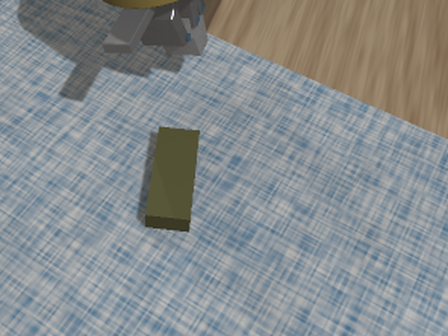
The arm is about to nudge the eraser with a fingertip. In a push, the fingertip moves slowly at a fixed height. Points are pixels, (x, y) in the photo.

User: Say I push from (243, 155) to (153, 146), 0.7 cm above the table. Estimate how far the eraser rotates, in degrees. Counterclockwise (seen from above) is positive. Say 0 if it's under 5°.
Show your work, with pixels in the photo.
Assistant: In the photo, it goes mostly left.
The center of mass is at (173, 177).
The push's line passes above the center of mass.
Pushing left, above the center of mass, turns it counterclockwise.
Answer: 58
